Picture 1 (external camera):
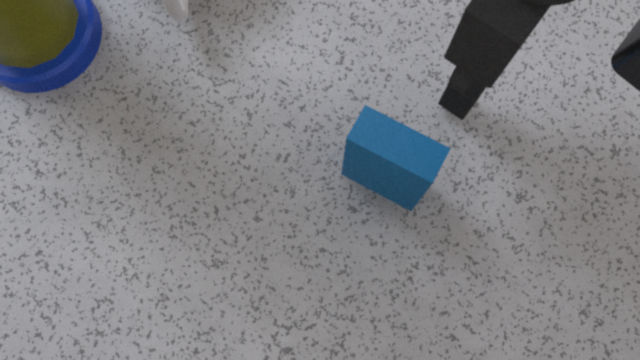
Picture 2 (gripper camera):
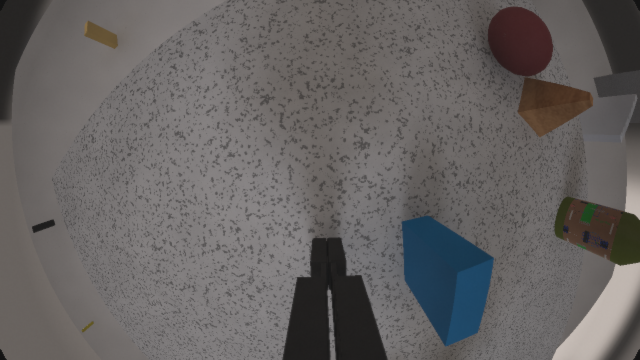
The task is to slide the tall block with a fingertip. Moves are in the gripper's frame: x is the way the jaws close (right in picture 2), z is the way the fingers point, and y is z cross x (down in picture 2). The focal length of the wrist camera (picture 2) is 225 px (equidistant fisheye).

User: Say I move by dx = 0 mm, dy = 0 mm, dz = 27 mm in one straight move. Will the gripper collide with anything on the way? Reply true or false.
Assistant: true

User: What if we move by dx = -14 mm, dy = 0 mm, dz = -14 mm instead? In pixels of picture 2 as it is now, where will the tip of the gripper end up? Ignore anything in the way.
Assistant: (305, 260)

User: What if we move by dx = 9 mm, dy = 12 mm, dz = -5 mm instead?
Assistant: (339, 268)

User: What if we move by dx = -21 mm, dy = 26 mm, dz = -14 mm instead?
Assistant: (297, 292)

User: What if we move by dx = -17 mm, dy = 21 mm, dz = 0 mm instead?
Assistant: (303, 276)
